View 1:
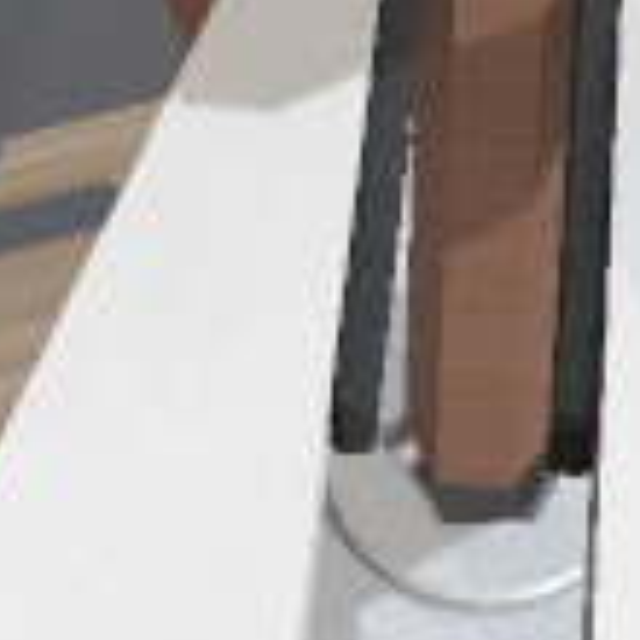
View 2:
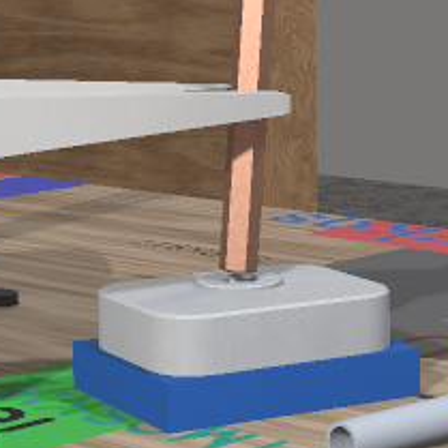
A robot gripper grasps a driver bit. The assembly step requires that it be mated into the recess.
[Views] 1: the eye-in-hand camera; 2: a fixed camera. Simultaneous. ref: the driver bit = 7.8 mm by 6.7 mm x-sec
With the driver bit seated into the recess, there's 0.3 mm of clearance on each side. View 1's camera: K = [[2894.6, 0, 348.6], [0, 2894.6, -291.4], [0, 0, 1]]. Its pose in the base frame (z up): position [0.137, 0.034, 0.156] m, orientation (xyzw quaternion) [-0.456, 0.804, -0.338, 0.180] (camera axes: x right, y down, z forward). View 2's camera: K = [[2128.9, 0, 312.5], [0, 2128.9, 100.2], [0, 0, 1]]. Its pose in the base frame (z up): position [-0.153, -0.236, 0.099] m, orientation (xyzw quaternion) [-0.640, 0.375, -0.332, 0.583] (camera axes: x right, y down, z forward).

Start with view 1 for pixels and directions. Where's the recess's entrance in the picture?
(480, 448)
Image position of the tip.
(478, 436)
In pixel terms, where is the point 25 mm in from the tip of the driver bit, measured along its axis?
(495, 106)
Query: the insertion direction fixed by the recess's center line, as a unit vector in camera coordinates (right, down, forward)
[-0.02, 0.71, 0.71]
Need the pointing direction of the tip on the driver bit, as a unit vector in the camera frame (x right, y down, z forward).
[0.00, 0.77, 0.63]
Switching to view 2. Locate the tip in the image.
(238, 271)
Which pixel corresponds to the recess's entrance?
(239, 278)
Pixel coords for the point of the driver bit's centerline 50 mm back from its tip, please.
(254, 19)
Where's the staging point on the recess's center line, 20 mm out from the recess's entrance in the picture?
(237, 178)
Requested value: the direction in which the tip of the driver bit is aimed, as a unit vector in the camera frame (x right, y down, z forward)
[-0.07, 1.00, 0.04]
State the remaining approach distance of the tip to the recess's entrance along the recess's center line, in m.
0.001 m
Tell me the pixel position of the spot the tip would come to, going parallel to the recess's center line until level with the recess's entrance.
(238, 278)
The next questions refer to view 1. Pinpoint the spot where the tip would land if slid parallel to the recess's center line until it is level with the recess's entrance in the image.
(476, 449)
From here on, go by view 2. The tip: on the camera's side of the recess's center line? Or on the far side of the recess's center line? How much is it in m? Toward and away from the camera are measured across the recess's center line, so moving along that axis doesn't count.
0.000 m
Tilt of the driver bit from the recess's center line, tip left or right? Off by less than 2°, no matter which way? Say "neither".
Left
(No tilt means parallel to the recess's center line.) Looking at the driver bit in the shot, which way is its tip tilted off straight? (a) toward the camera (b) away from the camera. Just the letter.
a
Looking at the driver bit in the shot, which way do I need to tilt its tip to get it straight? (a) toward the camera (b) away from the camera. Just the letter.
b
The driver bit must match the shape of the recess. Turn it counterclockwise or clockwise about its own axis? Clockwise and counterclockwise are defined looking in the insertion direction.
Counterclockwise
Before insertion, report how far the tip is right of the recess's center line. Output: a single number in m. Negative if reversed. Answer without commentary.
0.000
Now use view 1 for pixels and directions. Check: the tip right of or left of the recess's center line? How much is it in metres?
0.000 m
